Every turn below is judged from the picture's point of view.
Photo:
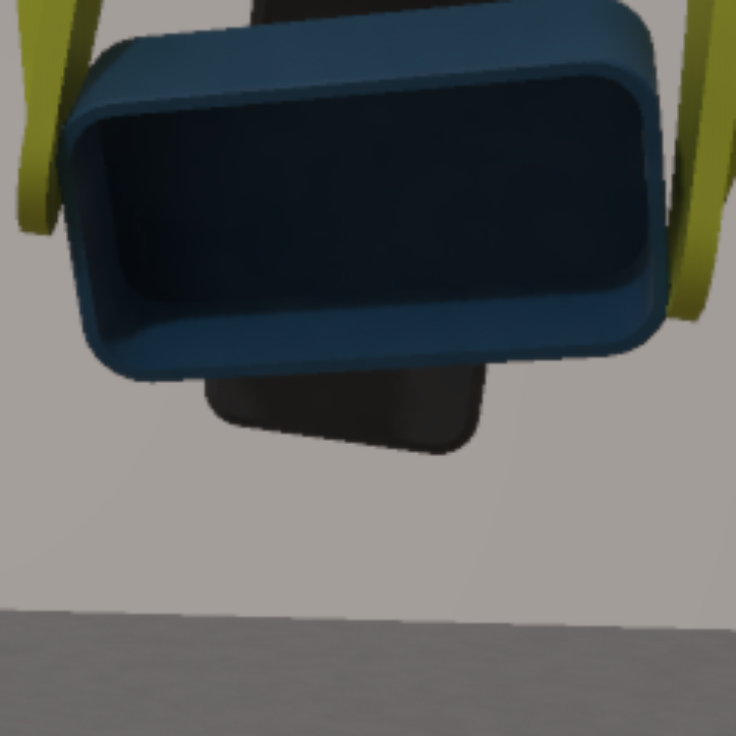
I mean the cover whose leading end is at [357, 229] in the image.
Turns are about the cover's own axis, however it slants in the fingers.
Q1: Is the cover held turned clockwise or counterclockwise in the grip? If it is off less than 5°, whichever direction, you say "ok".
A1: counterclockwise
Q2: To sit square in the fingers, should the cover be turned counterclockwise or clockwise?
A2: clockwise
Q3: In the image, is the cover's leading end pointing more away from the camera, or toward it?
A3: toward
